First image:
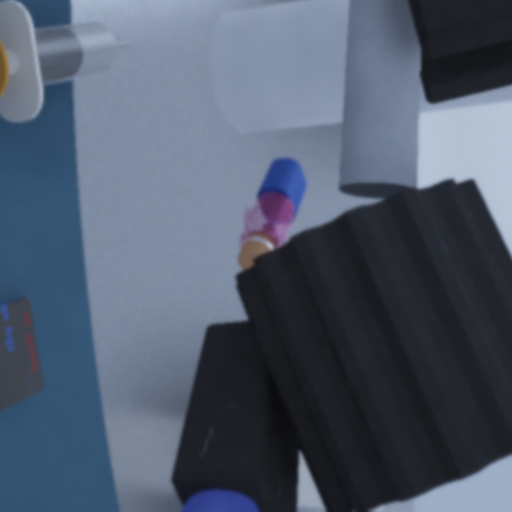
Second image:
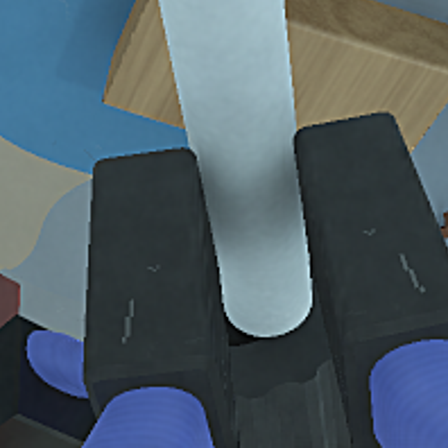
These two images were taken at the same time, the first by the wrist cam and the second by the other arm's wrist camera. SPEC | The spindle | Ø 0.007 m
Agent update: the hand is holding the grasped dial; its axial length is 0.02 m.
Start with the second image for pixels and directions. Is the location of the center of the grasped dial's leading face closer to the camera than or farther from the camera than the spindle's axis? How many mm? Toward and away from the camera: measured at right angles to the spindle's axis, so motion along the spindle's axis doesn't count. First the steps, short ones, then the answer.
The second image: leading end at (235, 321), spindle at (268, 299)
The first image: leading end at (358, 238), spindle at (377, 191)
Let g be the gap along the axis, d the offset away from the second image's camera, and s the offset to the right in the second image
s ≈ -2.9 mm
In the second image it looks 1.5 mm out along the axis: 0.52 g - 0.86 d - 0.03 s = 1.5
In the first image it looks 4.1 mm out along the axis: 0.98 g + 0.02 d + 0.21 s = 4.1
Solving: g = 4.8 mm, d = 1.2 mm
So: 1.2 mm farther
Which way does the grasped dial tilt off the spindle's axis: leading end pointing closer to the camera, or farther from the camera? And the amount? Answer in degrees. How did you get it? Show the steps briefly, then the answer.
Leading end at (235, 321)
10 mm back along its center line: (250, 408)
If it were straight, that would be at (246, 372)
The difference has a component of 40.6 px closer to the camera
At about 9.48 px/mm, that's 40.6 / 9.48 = 4.3 mm
Its rear end leans asin(4.3 / 10) = 25° that way, so its leading end points farther from the camera
So: 25° farther
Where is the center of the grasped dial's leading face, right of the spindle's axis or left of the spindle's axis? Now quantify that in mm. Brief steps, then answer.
Leading end at (235, 321), spindle at (268, 299)
Gap along the axis ≈ 4.8 mm
Pushed straight on, it lands at (229, 293)
Its miss has a component of 36.5 px left
Scale that way ≈ 12.61 px/mm
Offset = 36.5 / 12.61 = 2.9 mm
So: 2.9 mm left
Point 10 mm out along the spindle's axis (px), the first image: (372, 303)
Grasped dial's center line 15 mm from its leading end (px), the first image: (430, 402)
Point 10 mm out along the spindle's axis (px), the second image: (276, 355)
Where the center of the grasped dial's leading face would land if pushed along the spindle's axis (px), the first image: (360, 183)
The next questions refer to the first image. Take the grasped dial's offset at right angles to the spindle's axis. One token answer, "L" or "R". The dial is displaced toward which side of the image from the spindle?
L
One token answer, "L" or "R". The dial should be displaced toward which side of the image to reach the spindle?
R
